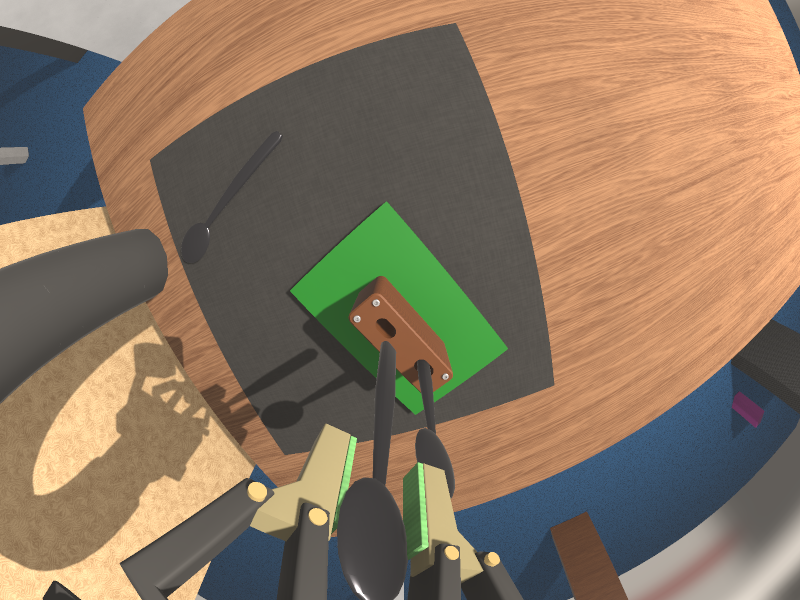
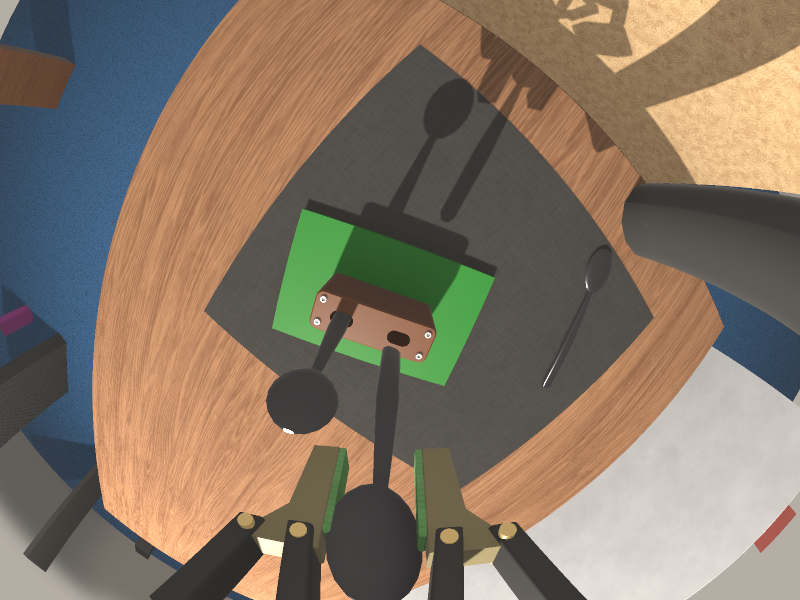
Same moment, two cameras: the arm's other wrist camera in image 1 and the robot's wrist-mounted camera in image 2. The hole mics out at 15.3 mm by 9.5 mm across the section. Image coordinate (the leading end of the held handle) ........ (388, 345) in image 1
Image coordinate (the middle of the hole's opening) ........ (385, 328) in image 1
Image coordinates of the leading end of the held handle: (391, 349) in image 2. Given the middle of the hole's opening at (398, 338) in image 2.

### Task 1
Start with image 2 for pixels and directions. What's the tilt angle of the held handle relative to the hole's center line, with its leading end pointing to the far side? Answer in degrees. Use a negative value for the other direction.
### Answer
0
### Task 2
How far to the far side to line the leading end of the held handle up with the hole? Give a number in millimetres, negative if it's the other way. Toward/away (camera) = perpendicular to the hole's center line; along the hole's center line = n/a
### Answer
1
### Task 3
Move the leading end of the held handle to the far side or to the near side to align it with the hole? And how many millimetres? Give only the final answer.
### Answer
Far side, 1 mm
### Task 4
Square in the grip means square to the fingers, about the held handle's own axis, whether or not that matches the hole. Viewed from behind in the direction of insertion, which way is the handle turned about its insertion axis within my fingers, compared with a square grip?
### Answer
Clockwise
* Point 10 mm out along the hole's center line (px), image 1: (384, 334)
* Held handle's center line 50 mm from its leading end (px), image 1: (385, 395)
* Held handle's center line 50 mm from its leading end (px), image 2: (387, 398)
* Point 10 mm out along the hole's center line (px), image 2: (398, 345)
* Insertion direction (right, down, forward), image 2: [0.01, -0.30, 0.95]
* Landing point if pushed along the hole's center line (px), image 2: (392, 336)
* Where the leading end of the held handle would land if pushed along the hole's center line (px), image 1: (389, 333)
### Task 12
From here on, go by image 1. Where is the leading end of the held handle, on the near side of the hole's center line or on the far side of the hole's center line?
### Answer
Far side
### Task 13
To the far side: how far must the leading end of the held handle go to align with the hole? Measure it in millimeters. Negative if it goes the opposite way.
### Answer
-3
